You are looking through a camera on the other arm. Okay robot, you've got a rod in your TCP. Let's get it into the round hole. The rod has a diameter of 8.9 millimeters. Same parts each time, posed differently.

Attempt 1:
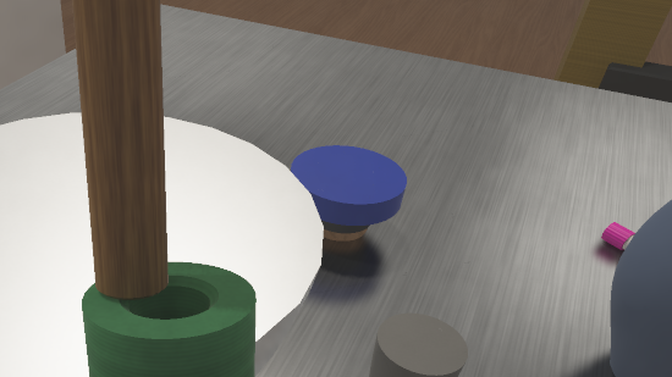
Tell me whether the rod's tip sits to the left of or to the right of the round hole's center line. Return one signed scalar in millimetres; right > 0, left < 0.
-4.4

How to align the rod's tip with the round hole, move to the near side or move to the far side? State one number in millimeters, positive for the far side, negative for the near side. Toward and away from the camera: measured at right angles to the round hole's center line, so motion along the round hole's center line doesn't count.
-2.8

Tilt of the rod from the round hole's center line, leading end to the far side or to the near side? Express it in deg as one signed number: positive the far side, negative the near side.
-1

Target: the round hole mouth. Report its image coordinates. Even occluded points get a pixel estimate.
(168, 295)

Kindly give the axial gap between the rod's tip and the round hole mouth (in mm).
0.2

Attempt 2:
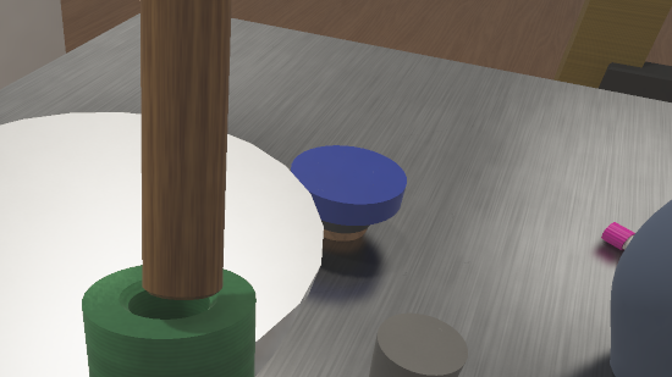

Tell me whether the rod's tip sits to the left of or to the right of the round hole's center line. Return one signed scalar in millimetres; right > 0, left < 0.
1.6

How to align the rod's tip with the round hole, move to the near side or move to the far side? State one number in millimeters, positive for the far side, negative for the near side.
4.7

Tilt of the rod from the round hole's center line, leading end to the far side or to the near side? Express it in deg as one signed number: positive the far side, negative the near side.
-9

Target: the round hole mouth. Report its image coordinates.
(168, 295)

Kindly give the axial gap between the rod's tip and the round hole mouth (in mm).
3.0

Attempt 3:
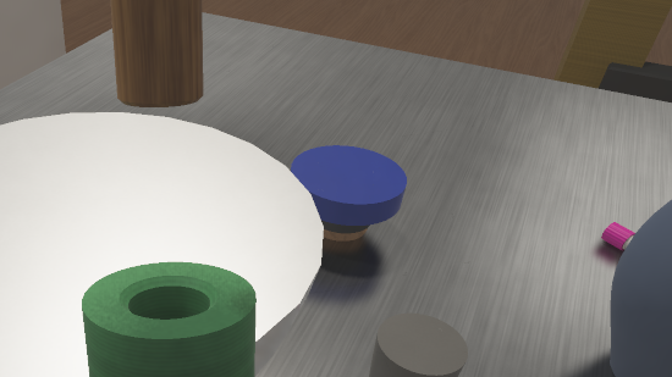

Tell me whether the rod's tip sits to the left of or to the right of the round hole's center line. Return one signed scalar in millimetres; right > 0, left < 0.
0.0

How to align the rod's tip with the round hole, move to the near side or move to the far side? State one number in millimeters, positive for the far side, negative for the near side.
0.0

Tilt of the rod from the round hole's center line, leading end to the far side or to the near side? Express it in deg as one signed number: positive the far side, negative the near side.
0

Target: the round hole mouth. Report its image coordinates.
(168, 295)

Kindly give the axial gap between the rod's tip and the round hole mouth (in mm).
22.6

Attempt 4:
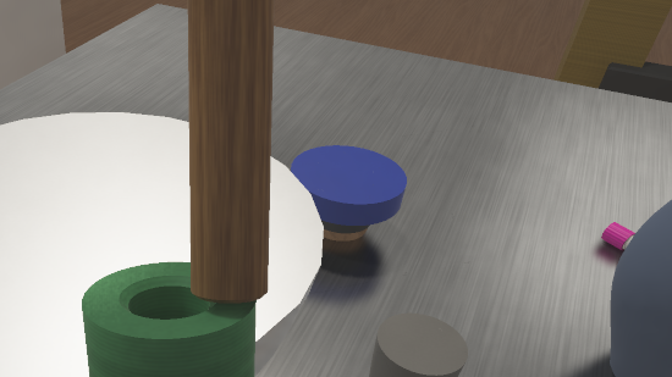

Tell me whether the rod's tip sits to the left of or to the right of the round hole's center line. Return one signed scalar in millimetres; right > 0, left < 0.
7.1

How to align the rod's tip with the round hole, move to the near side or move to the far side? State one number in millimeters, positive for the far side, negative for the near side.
1.7

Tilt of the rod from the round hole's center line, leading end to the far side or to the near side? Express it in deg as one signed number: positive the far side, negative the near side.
-11

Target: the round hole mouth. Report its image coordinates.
(168, 295)

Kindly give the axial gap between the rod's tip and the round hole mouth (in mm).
0.9

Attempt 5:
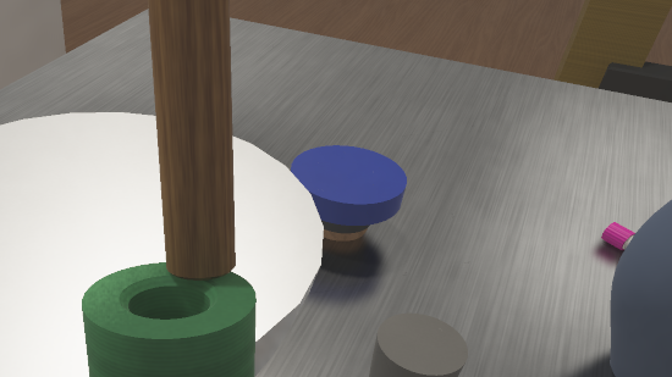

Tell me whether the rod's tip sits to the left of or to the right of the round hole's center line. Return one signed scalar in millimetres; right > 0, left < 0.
4.1

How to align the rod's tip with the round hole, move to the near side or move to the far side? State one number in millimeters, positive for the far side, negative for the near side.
-7.0

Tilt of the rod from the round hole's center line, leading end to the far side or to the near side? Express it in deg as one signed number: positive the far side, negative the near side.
-3

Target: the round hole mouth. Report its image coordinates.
(168, 295)

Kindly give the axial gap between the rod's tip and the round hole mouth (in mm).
0.4

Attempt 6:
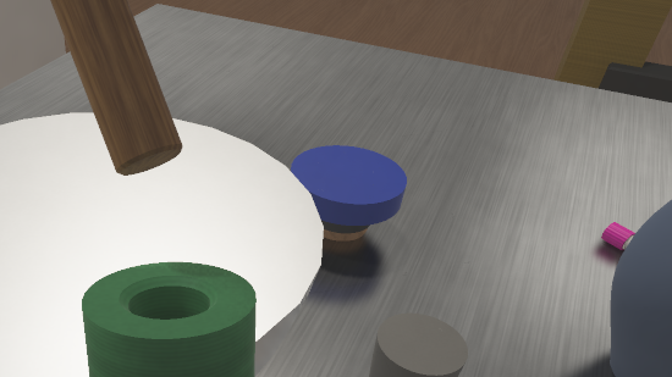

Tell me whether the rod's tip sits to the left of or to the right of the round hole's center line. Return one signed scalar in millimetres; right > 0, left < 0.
-1.4

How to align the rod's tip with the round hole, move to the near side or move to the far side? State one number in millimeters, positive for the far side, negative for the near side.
-10.6

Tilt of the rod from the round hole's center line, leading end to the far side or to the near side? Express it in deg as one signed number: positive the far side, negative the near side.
-26

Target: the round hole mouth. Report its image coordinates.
(168, 295)

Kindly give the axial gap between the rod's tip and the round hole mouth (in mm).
13.4

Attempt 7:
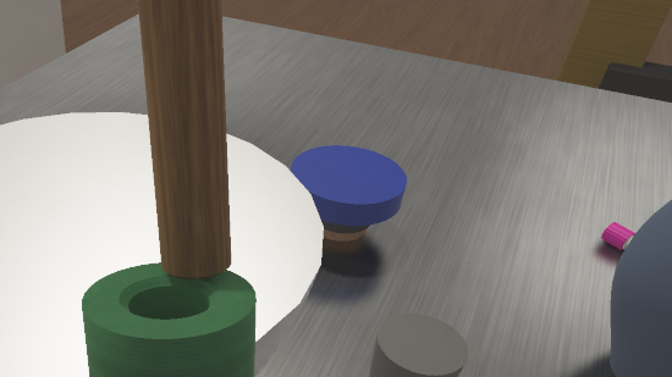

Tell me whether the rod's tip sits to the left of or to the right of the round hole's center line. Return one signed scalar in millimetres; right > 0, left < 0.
3.5

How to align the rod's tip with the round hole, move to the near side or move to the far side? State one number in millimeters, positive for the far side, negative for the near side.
-6.2

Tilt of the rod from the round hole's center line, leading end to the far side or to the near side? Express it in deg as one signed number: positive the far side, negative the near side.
-1

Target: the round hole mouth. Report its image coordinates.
(168, 295)

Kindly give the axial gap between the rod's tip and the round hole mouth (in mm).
1.0

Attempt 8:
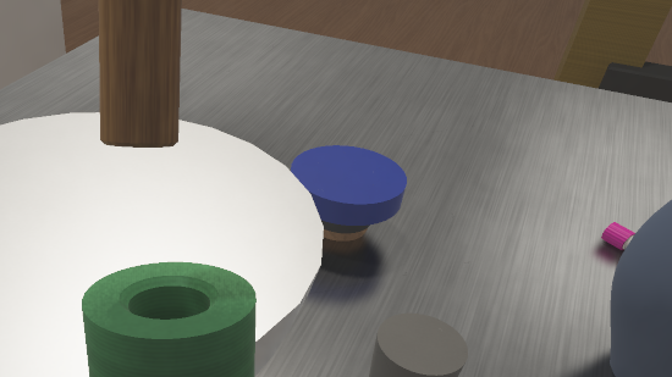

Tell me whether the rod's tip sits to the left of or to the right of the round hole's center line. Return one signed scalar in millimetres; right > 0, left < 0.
-2.6

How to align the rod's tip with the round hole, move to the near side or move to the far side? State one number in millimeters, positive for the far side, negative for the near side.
-5.0

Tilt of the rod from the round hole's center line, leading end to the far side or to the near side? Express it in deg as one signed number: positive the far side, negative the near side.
-9

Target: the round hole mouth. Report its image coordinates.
(168, 295)

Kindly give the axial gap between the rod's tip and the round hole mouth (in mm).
17.0
